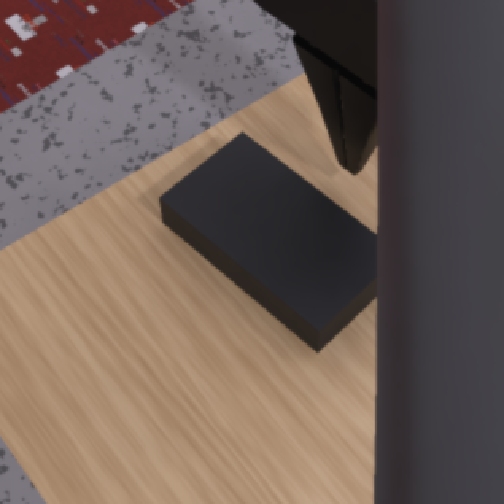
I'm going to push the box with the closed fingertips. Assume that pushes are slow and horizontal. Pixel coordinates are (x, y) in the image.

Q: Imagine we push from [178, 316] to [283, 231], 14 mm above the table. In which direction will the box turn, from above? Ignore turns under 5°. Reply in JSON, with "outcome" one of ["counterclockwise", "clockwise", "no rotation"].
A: {"outcome": "no rotation"}
